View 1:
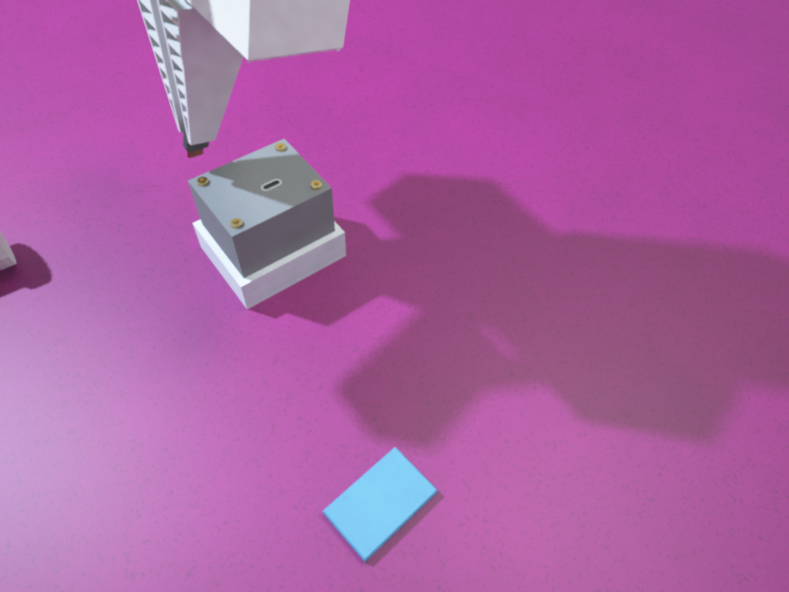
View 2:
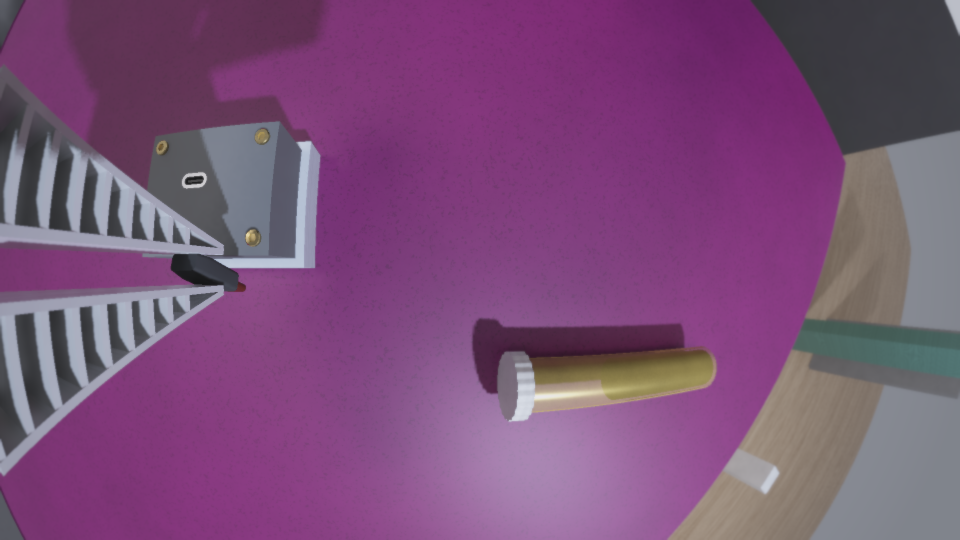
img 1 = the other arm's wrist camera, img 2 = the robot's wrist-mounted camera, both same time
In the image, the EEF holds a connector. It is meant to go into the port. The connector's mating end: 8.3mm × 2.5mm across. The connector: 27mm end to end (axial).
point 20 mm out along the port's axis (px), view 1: (265, 153)

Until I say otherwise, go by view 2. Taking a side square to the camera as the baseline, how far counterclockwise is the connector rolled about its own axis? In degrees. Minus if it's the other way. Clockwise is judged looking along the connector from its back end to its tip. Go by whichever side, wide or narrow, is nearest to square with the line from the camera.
20

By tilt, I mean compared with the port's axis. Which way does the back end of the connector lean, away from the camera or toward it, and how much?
Away from the camera, 12 degrees.

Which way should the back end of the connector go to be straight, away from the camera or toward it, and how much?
Toward the camera, 12 degrees.
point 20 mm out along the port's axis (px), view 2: (163, 166)
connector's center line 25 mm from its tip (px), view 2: (187, 263)
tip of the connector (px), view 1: (195, 154)
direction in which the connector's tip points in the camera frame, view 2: [-0.05, 0.29, 0.95]

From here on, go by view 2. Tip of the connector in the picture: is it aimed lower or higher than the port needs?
lower

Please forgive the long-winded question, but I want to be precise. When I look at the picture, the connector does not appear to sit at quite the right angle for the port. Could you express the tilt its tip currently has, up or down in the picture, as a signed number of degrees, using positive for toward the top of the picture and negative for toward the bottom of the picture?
-15°
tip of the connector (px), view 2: (236, 288)

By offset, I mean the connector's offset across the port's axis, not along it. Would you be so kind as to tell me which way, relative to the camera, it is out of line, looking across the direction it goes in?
Toward the camera

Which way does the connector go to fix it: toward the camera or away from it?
Away from the camera, 28.2 mm.
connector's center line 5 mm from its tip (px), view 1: (195, 148)

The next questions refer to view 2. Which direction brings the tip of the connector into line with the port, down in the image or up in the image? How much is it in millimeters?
up, 31.6 mm
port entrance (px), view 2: (194, 180)
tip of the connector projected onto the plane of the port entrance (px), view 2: (241, 287)
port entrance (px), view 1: (271, 184)
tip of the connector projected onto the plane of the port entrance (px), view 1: (197, 160)
